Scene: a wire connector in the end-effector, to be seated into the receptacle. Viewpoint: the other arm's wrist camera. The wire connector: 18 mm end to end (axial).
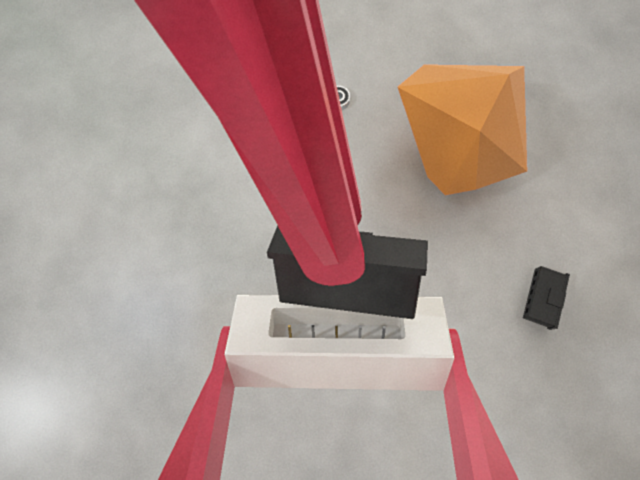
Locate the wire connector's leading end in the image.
(347, 298)
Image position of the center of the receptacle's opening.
(336, 322)
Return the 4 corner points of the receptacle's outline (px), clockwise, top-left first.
(271, 307), (402, 309), (406, 339), (267, 337)
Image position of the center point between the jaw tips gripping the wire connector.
(339, 252)
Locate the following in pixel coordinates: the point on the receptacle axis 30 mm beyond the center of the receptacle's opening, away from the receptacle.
(336, 235)
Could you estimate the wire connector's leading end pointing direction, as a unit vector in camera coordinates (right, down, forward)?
[0.04, 0.73, 0.68]
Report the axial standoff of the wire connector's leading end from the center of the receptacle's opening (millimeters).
6.0 mm
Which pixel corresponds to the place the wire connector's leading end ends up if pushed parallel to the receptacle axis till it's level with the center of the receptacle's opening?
(347, 313)
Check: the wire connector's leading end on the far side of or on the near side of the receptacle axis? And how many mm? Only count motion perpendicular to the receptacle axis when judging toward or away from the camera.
Far side, 3.2 mm
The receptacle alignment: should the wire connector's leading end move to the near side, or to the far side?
Near side
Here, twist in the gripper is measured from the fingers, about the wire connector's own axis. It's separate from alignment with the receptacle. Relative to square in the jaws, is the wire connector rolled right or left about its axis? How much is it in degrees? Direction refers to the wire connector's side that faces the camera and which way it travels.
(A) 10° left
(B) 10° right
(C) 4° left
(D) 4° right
A
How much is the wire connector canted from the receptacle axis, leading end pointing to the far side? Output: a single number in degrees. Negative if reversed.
-1
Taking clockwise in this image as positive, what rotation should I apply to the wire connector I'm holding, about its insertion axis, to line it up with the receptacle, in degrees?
-9°
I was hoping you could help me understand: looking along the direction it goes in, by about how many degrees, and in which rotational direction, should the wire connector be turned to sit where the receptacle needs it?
9° counterclockwise
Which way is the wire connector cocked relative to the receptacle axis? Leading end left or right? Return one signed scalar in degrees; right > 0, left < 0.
1
